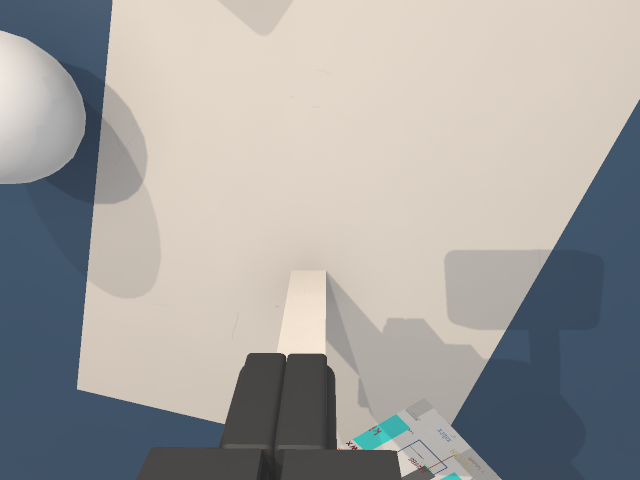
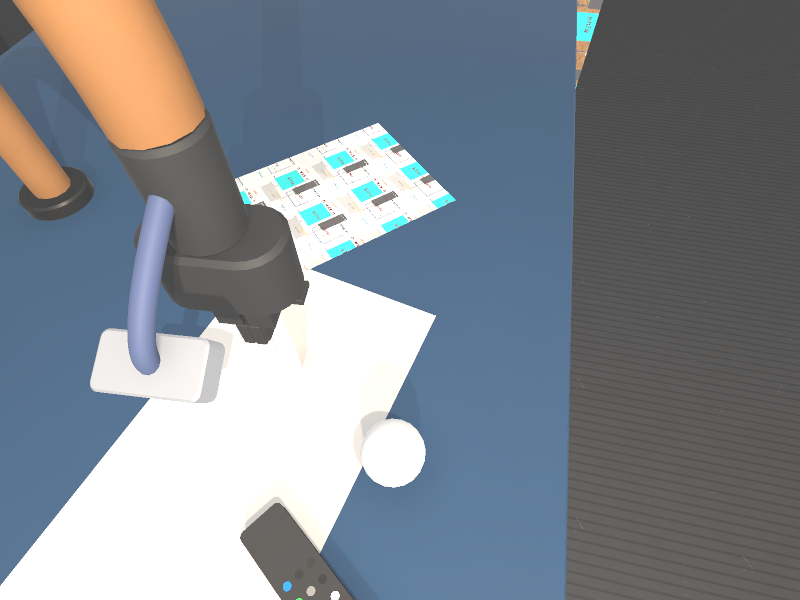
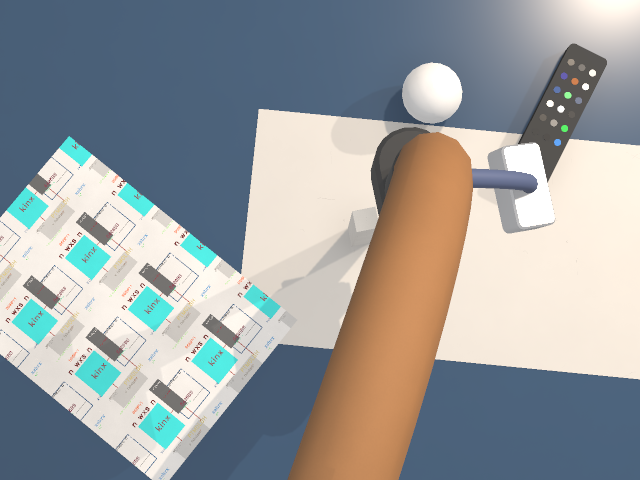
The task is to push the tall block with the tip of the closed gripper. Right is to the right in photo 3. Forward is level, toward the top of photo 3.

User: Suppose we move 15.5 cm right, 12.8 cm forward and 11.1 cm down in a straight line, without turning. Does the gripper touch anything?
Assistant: Yes.
